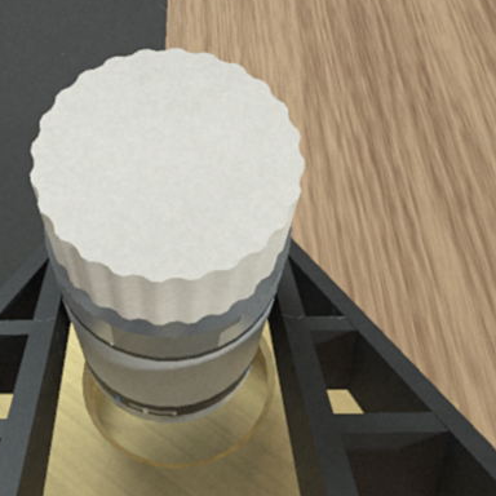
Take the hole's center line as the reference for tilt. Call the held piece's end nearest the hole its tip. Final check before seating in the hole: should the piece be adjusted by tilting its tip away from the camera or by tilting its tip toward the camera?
It should be adjusted by tilting its tip 11.9° toward the camera.
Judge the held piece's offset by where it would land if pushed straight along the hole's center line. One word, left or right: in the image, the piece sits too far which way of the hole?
left
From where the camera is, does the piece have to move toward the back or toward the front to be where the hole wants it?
front
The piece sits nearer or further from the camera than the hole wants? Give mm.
Further, 3 mm.
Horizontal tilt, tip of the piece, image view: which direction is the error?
Left
